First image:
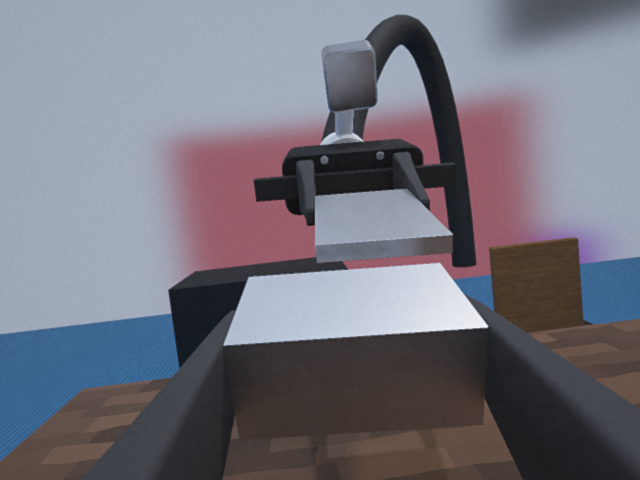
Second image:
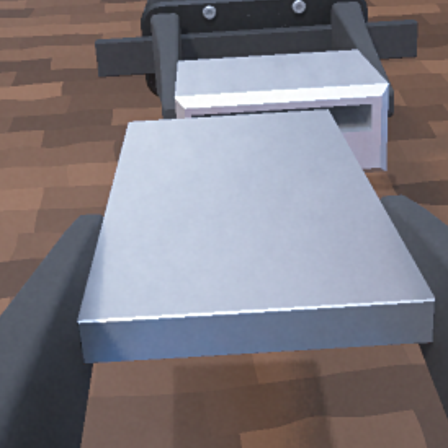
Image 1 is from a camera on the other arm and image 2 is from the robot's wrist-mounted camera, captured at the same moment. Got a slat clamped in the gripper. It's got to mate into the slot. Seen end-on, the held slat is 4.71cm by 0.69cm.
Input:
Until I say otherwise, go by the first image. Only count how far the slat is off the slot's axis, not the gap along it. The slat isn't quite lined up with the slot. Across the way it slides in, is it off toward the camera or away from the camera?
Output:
toward

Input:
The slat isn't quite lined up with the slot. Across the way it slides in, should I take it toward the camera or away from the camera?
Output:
away

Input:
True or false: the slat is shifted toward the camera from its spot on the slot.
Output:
True

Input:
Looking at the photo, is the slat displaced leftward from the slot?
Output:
No
